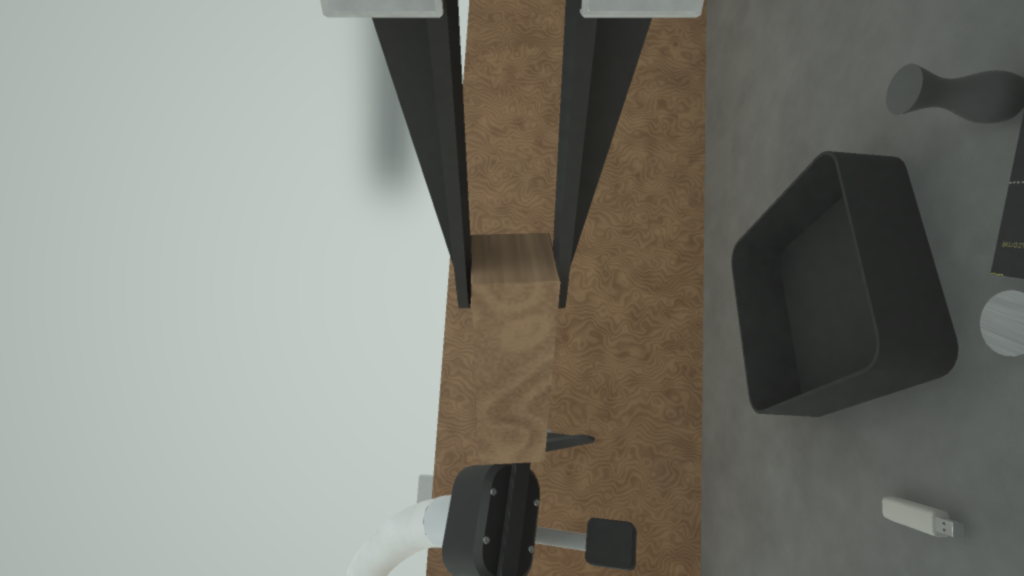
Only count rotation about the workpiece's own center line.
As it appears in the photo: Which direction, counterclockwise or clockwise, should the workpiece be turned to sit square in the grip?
Clockwise
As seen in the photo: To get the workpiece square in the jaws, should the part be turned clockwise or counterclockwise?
Clockwise
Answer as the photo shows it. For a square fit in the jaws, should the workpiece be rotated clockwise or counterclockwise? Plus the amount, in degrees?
Clockwise, 4.0 degrees
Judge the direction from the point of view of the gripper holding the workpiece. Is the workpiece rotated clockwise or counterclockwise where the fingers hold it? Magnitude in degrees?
Counterclockwise, 4.0 degrees
